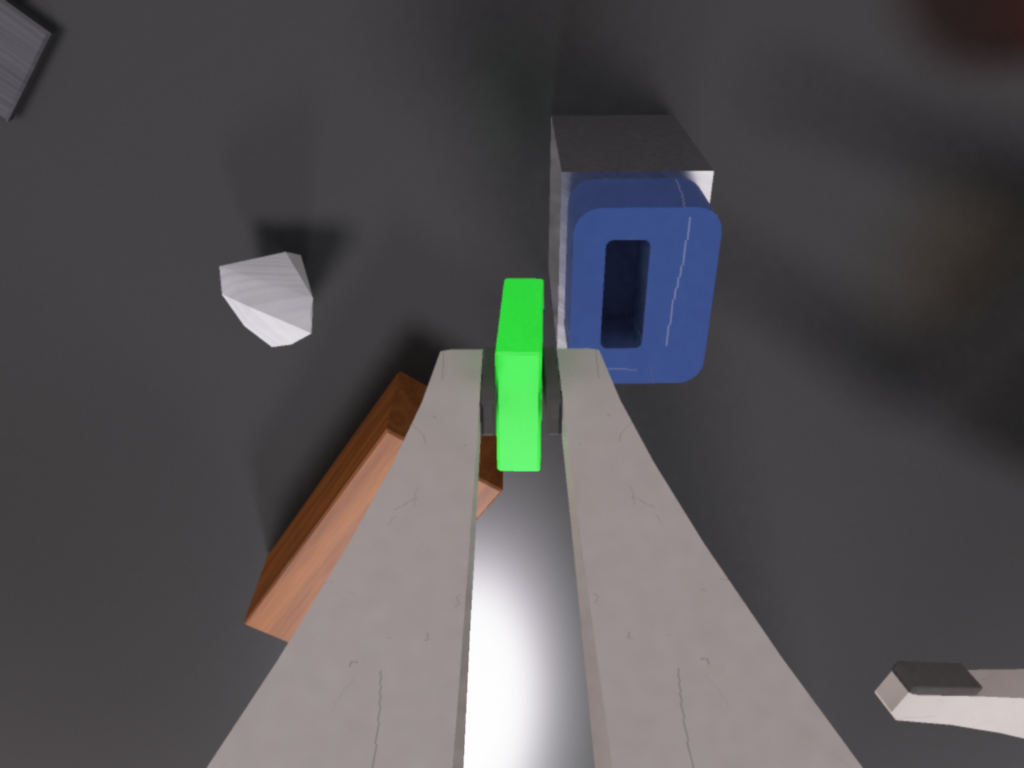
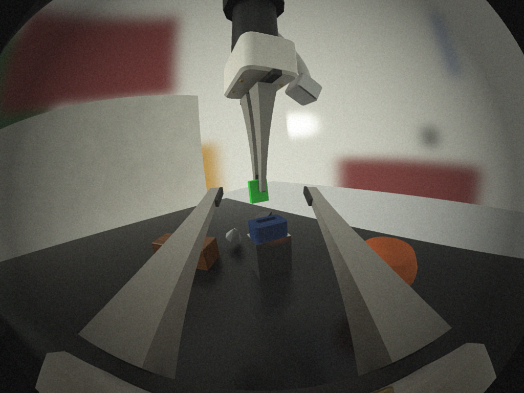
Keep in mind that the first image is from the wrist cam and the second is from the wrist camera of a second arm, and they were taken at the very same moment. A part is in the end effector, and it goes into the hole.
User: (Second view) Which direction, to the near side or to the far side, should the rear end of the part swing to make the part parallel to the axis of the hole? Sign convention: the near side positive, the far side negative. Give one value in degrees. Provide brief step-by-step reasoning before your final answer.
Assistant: If it were straight, the part would be seen about 75° from end-on
It's seen about 78° from end-on
Its rear end leans 78 - 75 = 3° to the far side, so its leading end points to the near side
Answer: 3
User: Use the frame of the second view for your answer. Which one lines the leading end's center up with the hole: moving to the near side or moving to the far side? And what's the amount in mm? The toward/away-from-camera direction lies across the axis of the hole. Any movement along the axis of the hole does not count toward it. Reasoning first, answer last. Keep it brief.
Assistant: The second view: leading end at [259, 201], hole at [266, 219]
The first view: leading end at [523, 333], hole at [624, 296]
Let g be the gap along the axis, d the offset away from the second view's camera, and s the offset to the right in the second view
s ≈ -6.0 mm
In the second view it looks 19.9 mm out along the axis: 0.93 g + 0.36 d + 0.01 s = 19.9
In the first view it looks -17.2 mm across the axis (right is positive): -0.78 d + 0.63 s = -17.2
Solving: g = 14.8 mm, d = 17.2 mm
Answer: near side, 17.2 mm
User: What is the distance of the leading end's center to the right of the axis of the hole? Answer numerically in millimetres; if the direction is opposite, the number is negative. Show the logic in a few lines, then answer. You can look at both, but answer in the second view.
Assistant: Leading end at [259, 201], hole at [266, 219]
Gap along the axis ≈ 14.8 mm
Pushed straight in, it lands at [260, 214]
Its miss has a component of 5.6 px left
Scale that way ≈ 0.95 px/mm
Offset = 5.6 / 0.95 = 5.9 mm
Answer: -5.9
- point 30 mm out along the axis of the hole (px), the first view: [649, 385]
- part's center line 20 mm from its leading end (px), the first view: [519, 400]
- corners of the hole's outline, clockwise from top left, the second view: [255, 220], [274, 216], [278, 218], [258, 223]
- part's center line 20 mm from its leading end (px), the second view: [257, 183]
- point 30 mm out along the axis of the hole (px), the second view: [264, 190]
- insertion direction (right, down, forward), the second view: [0.09, 0.97, 0.23]
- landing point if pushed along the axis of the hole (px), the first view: [522, 293]
